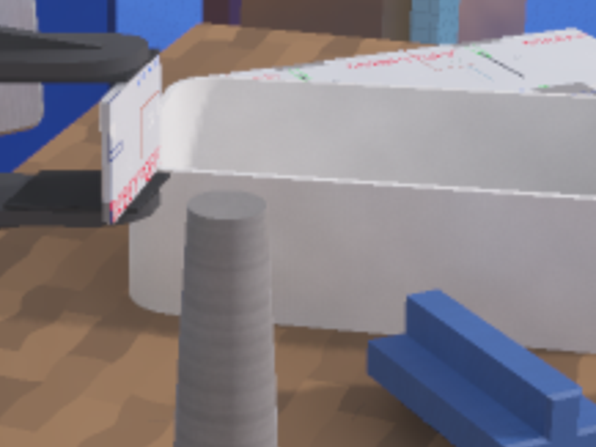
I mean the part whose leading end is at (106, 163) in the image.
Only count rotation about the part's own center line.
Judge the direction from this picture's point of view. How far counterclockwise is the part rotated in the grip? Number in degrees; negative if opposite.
-4
